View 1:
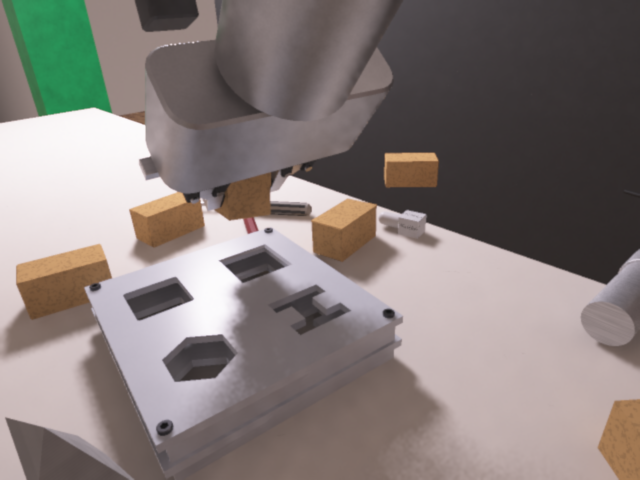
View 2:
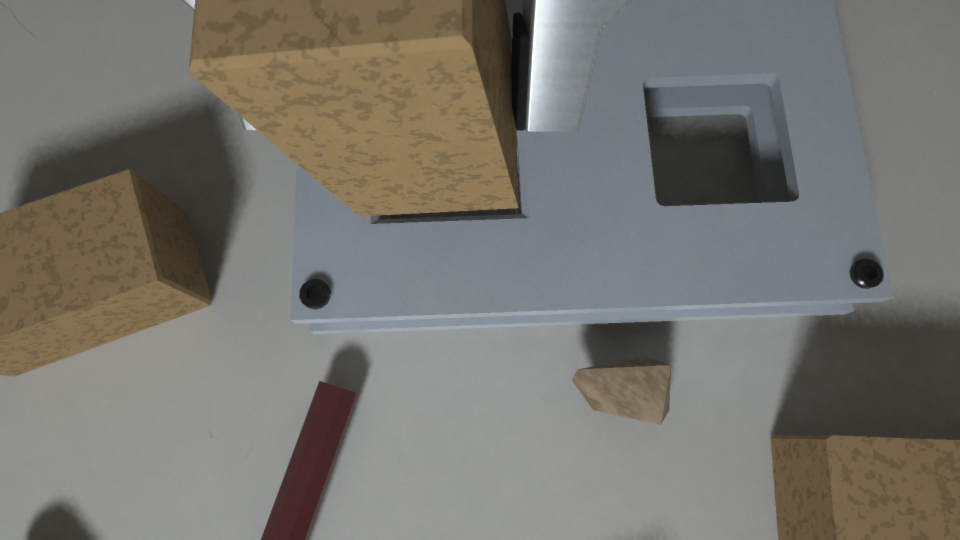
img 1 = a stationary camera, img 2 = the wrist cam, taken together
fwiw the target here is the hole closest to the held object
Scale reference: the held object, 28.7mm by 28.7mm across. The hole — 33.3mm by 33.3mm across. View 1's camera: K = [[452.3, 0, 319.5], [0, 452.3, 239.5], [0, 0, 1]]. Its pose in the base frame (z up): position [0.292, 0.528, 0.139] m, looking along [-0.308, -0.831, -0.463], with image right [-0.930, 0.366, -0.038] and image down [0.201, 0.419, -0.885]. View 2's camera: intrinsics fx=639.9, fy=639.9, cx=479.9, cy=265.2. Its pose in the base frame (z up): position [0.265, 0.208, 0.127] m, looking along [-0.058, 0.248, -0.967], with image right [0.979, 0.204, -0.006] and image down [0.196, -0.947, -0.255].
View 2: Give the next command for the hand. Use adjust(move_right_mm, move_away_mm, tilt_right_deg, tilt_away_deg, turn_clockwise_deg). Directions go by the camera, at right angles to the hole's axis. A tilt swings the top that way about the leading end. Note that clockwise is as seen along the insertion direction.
adjust(1.7, 12.8, 8, 2, -2)
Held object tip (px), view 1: (240, 212)
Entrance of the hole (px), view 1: (254, 262)
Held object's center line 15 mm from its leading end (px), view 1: (240, 189)
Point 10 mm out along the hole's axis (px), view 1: (252, 249)
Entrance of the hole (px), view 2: (448, 147)
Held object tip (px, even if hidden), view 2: (438, 137)
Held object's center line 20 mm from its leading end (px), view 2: (411, 86)
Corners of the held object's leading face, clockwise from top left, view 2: (368, 75), (510, 64), (514, 205), (365, 213)
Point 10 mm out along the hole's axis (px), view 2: (445, 128)
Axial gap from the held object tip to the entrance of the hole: 31.8 mm
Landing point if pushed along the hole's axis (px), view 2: (448, 199)
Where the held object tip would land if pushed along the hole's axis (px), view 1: (246, 254)
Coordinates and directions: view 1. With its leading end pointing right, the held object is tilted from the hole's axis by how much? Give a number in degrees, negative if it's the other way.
-6
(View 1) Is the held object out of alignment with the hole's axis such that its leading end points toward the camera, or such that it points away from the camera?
Toward
